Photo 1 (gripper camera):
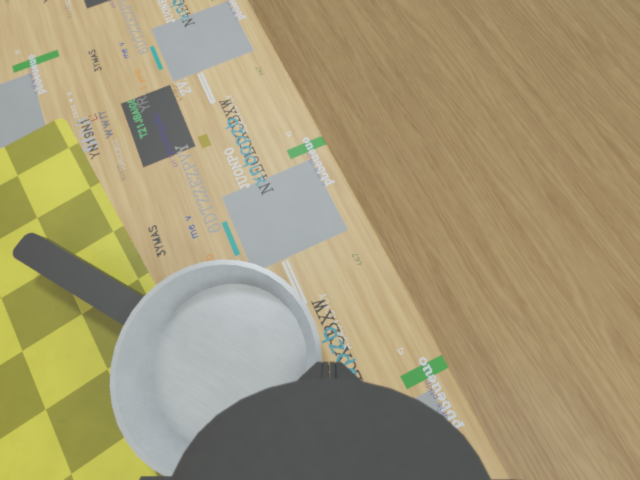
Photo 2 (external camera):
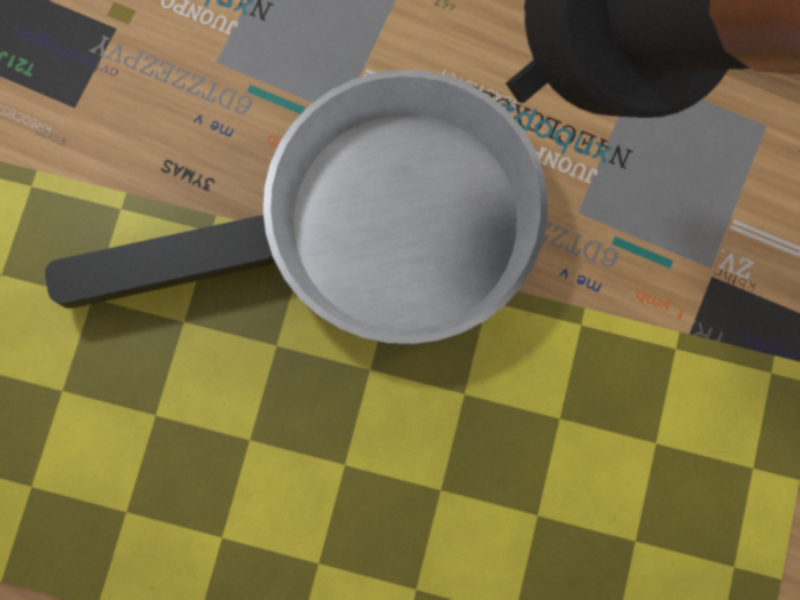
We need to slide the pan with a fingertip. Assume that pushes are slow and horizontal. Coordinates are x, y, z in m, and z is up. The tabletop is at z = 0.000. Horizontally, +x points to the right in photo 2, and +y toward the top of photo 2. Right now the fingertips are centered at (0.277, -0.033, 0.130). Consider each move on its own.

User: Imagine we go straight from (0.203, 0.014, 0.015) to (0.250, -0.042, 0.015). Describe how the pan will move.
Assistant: It slides, and turns clockwise by about 35° (seen from above).

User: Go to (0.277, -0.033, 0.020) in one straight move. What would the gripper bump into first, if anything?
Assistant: The pan

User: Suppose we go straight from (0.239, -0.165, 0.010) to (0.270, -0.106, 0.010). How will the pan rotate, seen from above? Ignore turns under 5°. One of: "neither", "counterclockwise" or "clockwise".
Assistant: counterclockwise

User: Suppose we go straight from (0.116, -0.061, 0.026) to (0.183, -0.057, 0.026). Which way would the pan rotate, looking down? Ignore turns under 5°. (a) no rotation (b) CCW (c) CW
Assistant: c

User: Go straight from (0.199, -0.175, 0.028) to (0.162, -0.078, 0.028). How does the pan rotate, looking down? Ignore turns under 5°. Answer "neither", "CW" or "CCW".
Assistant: CW

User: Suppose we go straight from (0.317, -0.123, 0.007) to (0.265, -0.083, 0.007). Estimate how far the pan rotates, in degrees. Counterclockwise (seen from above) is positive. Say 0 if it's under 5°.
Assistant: 6

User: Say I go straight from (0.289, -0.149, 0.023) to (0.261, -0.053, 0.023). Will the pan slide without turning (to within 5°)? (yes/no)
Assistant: no

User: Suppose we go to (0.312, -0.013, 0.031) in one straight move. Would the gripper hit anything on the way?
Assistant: No.
